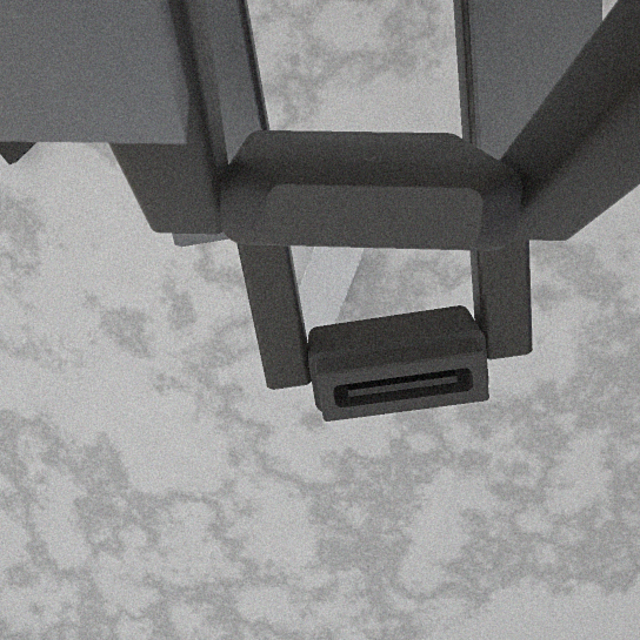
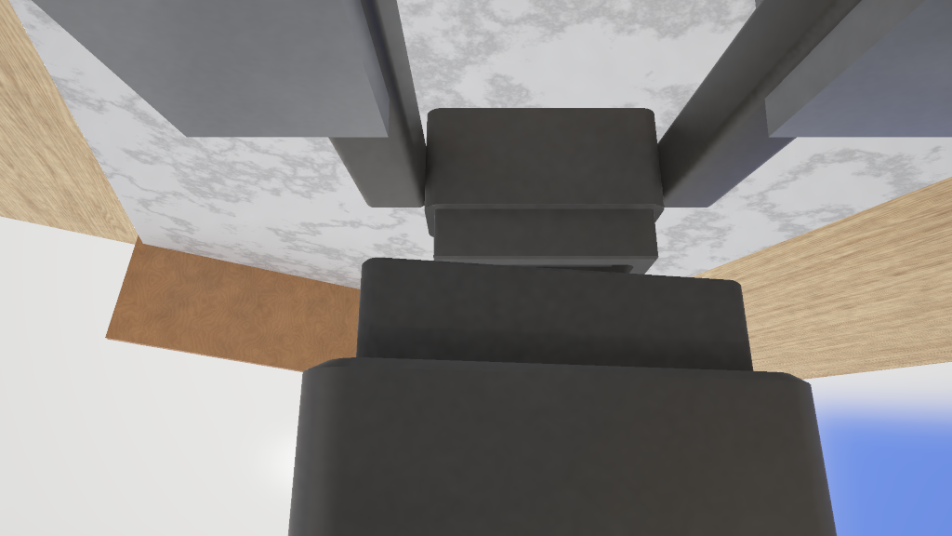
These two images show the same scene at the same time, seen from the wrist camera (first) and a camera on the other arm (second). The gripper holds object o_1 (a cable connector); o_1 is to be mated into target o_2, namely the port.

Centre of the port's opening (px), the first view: [402, 388]
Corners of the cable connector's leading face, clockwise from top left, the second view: [362, 254], [747, 279], [712, 297], [361, 276]
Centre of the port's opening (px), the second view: [542, 270]
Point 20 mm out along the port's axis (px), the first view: [415, 435]
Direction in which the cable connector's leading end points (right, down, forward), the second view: [0.00, -0.95, 0.32]
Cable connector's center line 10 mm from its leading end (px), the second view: [562, 427]
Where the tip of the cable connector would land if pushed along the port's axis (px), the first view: [344, 144]
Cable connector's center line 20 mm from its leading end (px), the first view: [357, 177]

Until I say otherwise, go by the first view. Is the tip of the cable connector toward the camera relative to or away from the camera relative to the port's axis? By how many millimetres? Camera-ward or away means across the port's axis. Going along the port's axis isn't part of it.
Toward, 48.4 mm
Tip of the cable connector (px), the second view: [555, 278]
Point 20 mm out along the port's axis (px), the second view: [547, 404]
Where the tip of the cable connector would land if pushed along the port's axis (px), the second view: [547, 72]

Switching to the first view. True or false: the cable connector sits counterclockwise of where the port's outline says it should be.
False.
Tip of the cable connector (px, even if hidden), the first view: [349, 157]
